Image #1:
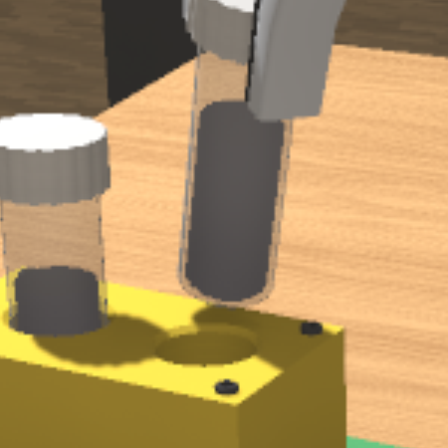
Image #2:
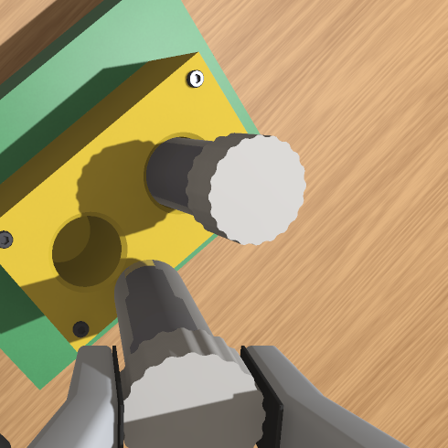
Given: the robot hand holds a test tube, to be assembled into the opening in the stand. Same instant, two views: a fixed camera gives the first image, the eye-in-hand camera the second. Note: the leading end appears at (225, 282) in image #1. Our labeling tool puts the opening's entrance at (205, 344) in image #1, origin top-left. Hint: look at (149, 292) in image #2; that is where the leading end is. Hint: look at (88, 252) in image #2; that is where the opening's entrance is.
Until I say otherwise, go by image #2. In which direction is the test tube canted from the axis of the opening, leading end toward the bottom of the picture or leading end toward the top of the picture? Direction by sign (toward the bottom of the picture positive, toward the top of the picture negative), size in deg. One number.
-1

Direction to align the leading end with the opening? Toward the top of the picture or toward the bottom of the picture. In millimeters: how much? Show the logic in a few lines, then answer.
Leading end at (149, 292), opening at (88, 252)
Gap along the axis ≈ 6.6 mm
Pushed straight in, it lands at (140, 286)
Its miss has a component of 38.1 px toward the bottom of the picture
Scale that way ≈ 3.12 px/mm
Offset = 38.1 / 3.12 = 12.2 mm
Final answer: Up, 12.2 mm

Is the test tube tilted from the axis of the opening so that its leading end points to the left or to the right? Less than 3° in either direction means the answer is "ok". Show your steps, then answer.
Leading end at (149, 292)
50 mm back along its center line: (172, 361)
If it were straight, that would be at (234, 354)
The difference has a component of 57.7 px to the left
At about 3.99 px/mm, that's 57.7 / 3.99 = 14.5 mm
Its back end leans asin(14.5 / 50) = 17° that way, so its leading end points to the right
Final answer: Right

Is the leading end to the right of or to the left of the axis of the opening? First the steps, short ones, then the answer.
Leading end at (149, 292), opening at (88, 252)
Gap along the axis ≈ 6.6 mm
Pushed straight in, it lands at (140, 286)
Its miss has a component of 52.8 px to the right
Scale that way ≈ 3.05 px/mm
Offset = 52.8 / 3.05 = 17.3 mm
Final answer: Right
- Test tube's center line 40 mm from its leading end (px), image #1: (241, 131)
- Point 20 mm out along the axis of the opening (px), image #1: (201, 258)
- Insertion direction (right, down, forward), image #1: [-0.04, 0.87, 0.49]
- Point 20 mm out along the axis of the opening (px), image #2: (110, 269)
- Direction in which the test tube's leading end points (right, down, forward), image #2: [0.00, -0.26, 0.96]
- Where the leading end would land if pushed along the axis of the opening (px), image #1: (226, 309)

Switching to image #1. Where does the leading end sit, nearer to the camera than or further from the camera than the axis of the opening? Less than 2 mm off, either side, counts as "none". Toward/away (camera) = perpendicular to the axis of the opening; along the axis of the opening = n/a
Further
